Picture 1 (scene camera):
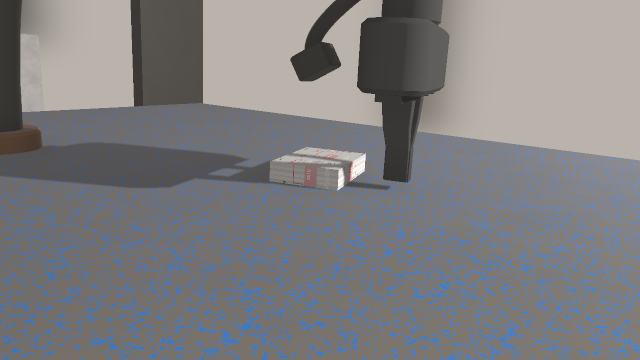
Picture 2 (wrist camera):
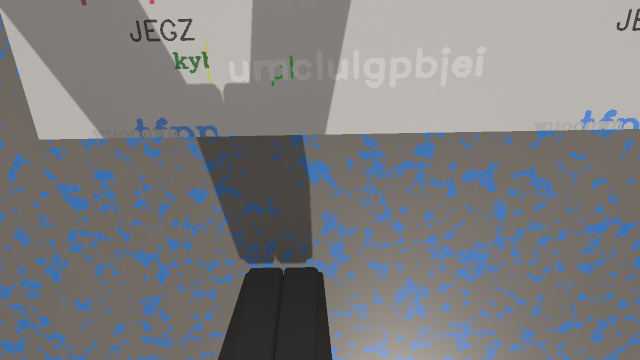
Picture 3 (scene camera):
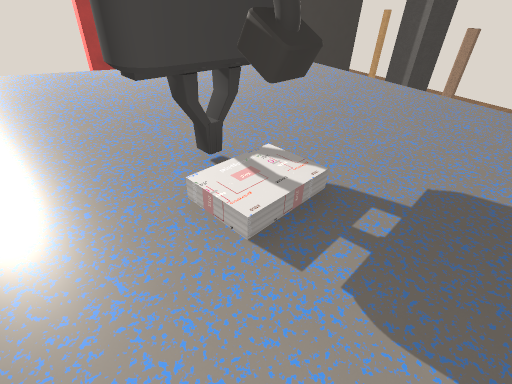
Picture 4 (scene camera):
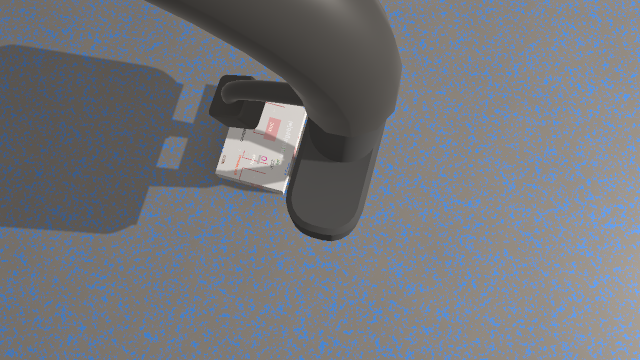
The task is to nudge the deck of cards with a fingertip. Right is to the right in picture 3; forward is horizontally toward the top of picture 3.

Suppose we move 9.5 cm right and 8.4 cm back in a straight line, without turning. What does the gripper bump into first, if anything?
The deck of cards
